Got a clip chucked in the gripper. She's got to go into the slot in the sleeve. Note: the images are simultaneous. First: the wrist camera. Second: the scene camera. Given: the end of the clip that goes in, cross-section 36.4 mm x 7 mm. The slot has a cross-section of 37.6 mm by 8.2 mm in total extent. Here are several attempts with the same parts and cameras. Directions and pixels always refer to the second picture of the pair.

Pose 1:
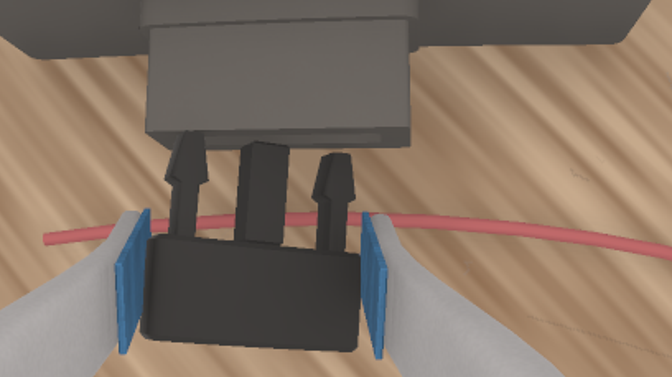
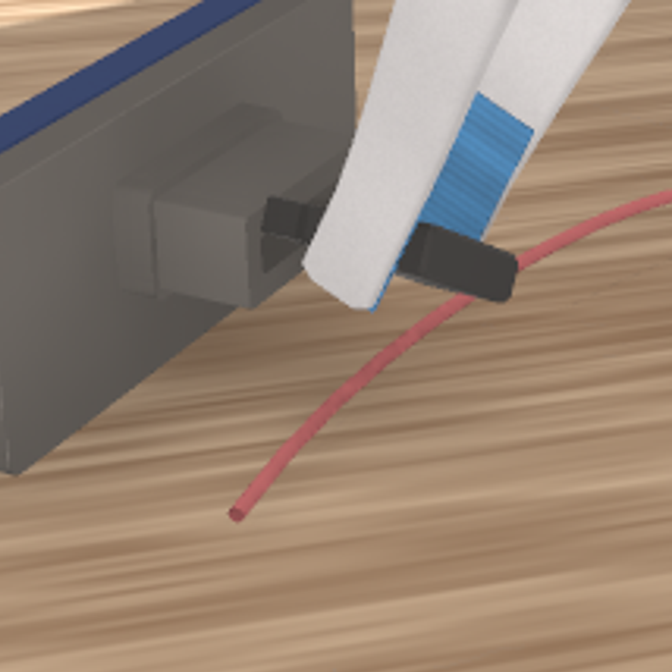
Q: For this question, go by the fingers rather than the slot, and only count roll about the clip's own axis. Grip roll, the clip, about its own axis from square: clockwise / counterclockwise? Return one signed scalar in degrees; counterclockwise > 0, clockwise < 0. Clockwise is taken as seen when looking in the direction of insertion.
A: -21

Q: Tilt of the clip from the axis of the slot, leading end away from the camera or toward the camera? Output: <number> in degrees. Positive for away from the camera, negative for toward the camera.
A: 3

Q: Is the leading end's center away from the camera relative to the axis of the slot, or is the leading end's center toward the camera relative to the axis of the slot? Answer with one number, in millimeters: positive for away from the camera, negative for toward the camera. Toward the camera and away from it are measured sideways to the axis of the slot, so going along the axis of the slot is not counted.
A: -3

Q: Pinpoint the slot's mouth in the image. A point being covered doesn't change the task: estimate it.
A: (308, 220)

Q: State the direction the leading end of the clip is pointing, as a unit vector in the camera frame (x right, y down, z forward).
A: [-0.90, -0.27, 0.33]

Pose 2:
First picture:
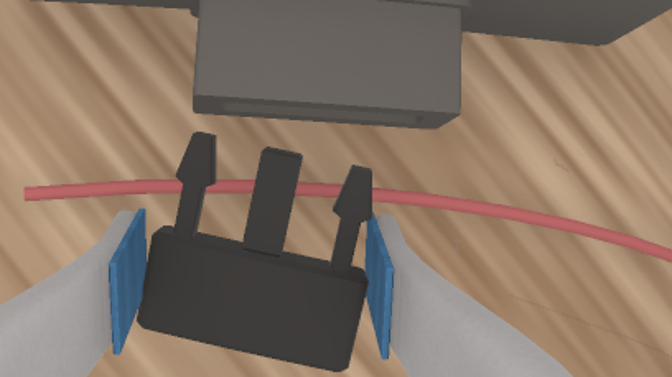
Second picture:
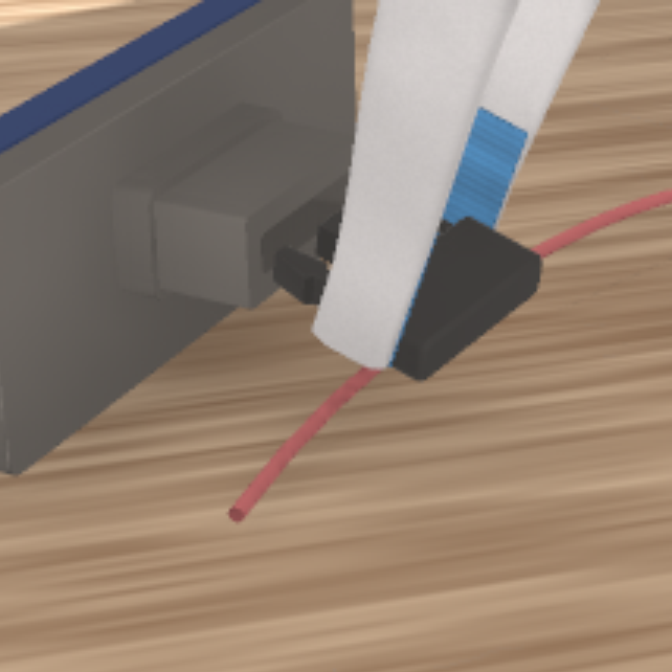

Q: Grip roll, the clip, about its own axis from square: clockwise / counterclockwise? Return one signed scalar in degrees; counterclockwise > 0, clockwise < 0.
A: 4

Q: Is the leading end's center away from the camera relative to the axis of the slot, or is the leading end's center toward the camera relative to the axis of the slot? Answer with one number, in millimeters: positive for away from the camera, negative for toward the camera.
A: -7

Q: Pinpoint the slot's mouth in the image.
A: (308, 220)

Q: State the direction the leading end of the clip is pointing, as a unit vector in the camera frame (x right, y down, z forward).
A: [-0.83, -0.50, 0.25]

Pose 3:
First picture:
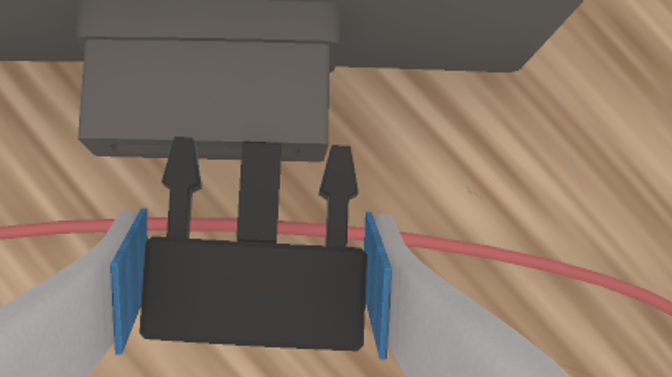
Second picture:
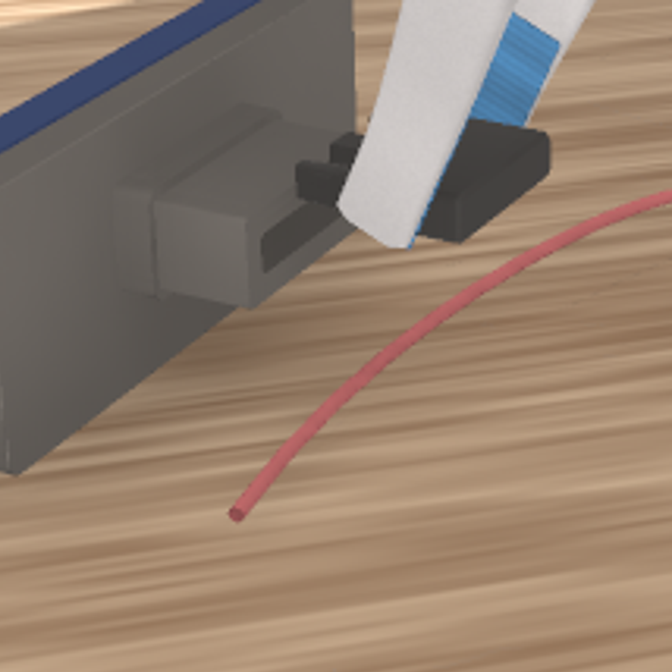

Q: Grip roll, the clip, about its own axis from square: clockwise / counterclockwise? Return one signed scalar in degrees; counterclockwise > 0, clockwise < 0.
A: 0

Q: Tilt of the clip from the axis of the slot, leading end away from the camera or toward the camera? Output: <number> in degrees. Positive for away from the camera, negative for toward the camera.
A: 2

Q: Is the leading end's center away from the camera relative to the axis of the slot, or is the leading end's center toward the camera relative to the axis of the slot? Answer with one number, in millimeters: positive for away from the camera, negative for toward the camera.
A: 6

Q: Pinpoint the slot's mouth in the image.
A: (308, 220)

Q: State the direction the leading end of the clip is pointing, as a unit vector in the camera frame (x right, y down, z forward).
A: [-0.92, -0.25, 0.32]

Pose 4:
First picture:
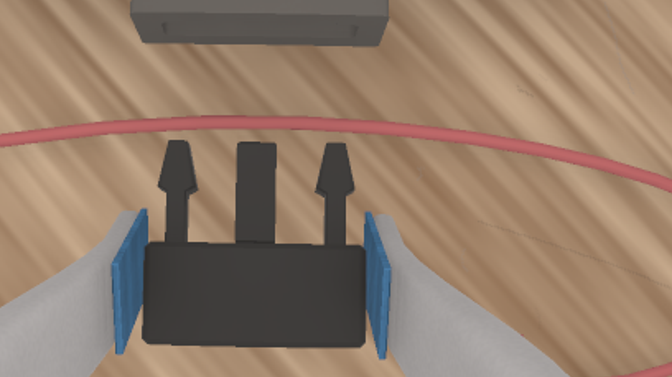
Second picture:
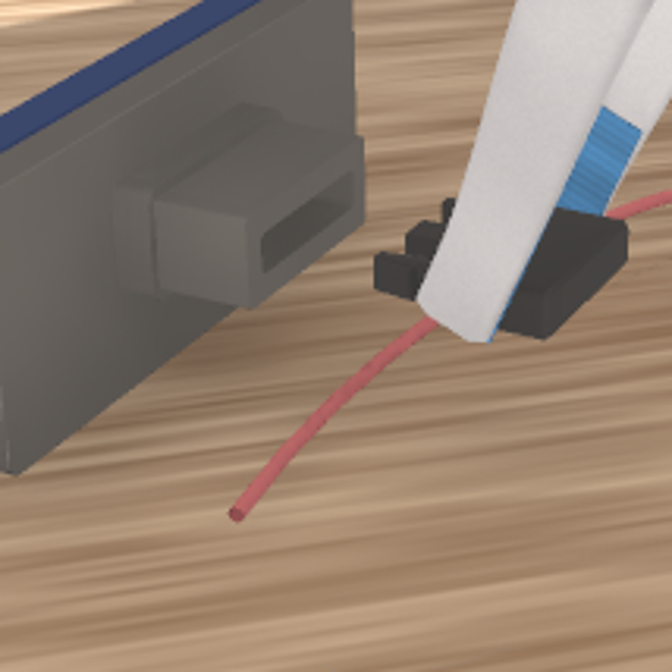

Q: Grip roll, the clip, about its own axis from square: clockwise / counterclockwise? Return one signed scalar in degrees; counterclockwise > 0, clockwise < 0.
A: 0

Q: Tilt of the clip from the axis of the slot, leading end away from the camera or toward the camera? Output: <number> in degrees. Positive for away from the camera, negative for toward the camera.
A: 0

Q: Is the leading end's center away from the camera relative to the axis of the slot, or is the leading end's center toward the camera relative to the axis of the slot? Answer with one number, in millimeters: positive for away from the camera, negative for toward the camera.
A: 0

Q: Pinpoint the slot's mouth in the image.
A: (308, 220)

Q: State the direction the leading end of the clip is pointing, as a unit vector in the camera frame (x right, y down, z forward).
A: [-0.93, -0.25, 0.28]
